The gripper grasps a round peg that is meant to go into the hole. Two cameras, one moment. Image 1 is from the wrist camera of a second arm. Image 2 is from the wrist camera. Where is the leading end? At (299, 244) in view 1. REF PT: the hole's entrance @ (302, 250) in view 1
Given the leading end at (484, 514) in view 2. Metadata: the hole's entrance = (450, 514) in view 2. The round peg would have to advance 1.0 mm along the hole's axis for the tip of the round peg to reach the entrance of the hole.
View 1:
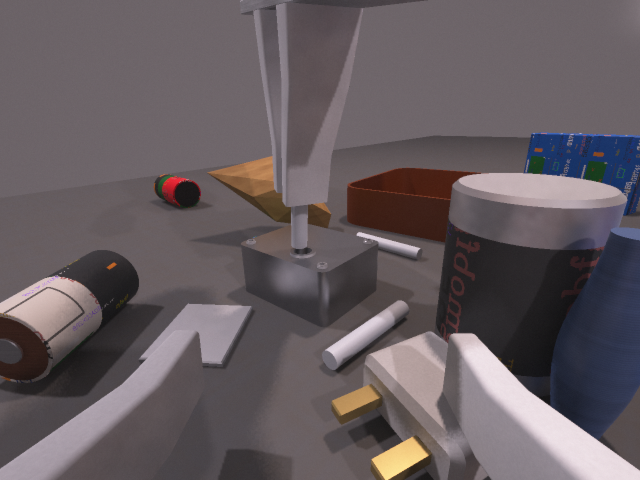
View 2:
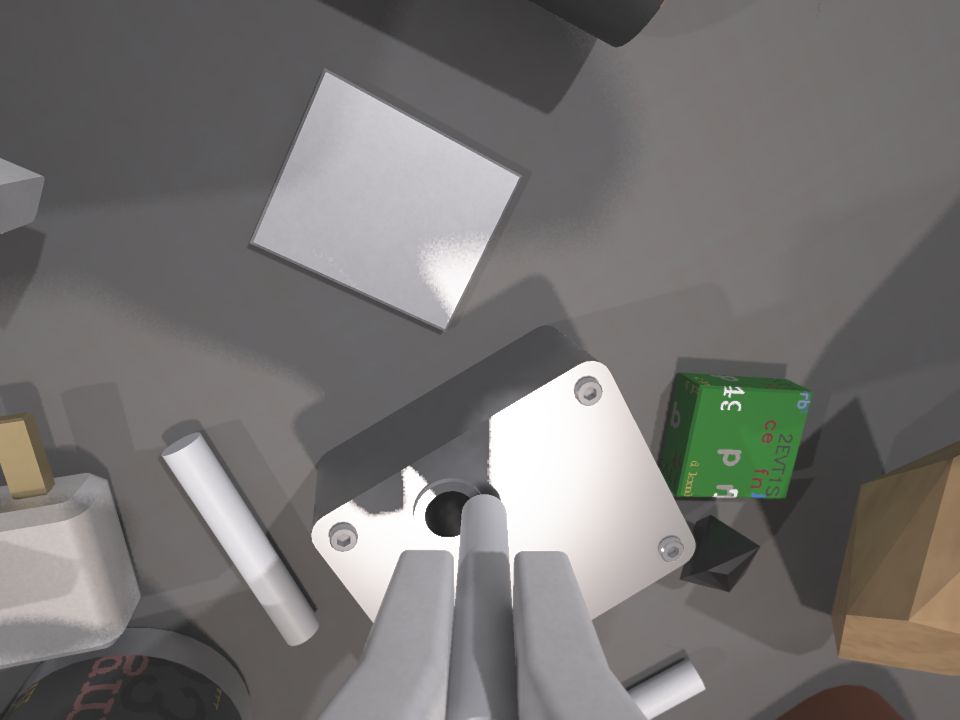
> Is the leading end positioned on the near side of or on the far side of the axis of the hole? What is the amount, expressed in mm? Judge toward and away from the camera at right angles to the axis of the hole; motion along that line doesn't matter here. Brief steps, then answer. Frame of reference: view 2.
View 2: leading end at (484, 514), hole at (450, 514)
View 1: leading end at (299, 244), hole at (302, 250)
Let g be the gap along the axis, d the offset away from view 2's camera, and s the offset to the right in view 2
s ≈ 6.0 mm
In view 2 it looks 2.0 mm out along the axis: 0.5 g + 0.87 d - 0.04 s = 2.0
In view 1 it looks 3.2 mm out along the axis: 0.92 g + 0.21 d + 0.31 s = 3.2
Solving: g = 1.0 mm, d = 2.0 mm
=> 2.0 mm to the far side
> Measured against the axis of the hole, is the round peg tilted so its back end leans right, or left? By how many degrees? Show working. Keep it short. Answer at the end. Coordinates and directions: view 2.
Leading end at (484, 514)
30 mm back along its center line: (483, 614)
If it were straight, that would be at (523, 614)
The difference has a component of 38.1 px left
At about 6.85 px/mm, that's 38.1 / 6.85 = 5.6 mm
Its back end leans asin(5.6 / 30) = 11° that way, so its leading end points right
=> 11° left
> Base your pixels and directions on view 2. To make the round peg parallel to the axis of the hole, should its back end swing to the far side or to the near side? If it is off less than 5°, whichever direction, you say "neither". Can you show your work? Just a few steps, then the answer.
If it were straight, the round peg would be seen about 31° from end-on
It's seen about 28° from end-on
Its back end leans 31 - 28 = 3° to the near side, so its leading end points to the far side
=> neither
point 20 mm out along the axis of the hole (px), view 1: (301, 214)
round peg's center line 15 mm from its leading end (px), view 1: (299, 220)
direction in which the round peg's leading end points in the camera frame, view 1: [-0.04, 0.85, 0.52]
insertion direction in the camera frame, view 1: [0.02, 0.94, 0.35]
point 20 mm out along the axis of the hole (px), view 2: (468, 575)
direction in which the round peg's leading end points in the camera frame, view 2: [0.01, -0.27, 0.96]
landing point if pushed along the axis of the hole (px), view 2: (483, 512)
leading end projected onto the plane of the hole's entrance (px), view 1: (299, 246)
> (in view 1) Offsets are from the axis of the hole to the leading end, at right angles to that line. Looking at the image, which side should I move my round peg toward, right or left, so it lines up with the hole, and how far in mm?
Right, 1.7 mm
